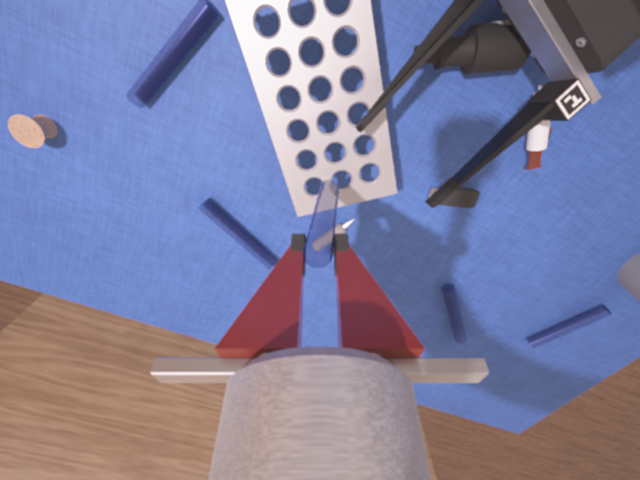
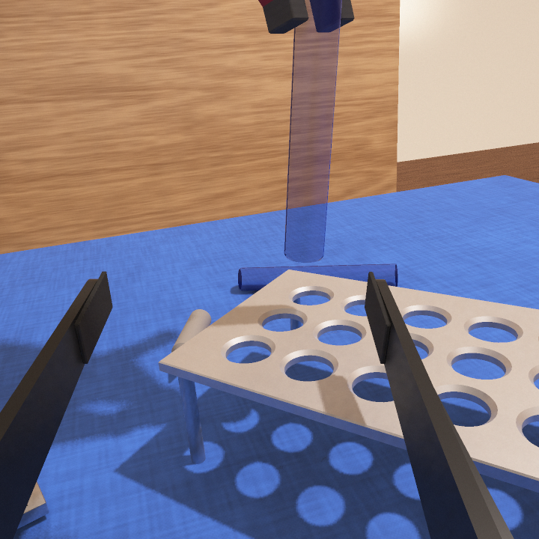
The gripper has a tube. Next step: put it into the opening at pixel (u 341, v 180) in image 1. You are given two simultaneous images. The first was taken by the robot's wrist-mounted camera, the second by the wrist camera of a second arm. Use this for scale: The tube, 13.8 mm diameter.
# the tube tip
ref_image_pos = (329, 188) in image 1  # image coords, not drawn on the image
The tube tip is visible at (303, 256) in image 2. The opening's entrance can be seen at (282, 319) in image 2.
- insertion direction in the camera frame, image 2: [0.07, 0.93, 0.37]
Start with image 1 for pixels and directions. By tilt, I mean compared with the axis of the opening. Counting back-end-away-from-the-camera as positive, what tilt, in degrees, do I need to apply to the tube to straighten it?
3.8 degrees
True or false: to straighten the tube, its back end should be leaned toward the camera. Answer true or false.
false
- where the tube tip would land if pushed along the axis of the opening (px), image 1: (328, 178)
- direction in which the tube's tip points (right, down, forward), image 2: [-0.03, 0.94, 0.35]
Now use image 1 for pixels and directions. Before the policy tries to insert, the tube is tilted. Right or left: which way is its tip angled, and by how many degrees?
Right, 4.9 degrees
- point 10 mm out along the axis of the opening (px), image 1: (342, 185)
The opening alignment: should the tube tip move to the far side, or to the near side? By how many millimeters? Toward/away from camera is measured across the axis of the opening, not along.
3.6 mm to the far side
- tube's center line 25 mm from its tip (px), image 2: (307, 185)
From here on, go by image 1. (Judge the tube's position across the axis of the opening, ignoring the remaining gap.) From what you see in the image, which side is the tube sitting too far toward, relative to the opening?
The left
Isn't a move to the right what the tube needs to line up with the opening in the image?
Yes
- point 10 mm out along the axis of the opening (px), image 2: (280, 293)
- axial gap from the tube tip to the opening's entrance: 21.0 mm
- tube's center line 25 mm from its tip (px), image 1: (327, 201)
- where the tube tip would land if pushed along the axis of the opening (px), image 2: (306, 310)
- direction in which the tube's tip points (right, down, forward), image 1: [0.09, -0.48, 0.87]
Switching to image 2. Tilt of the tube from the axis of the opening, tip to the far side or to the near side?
near side
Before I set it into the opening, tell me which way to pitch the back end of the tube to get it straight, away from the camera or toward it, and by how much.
Toward the camera by 1.7°
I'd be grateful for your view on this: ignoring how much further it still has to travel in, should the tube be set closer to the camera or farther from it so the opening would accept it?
closer
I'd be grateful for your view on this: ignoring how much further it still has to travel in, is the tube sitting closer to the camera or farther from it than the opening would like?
farther
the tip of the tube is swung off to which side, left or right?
left
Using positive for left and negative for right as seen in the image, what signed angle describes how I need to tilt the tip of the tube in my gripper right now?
-5.9°
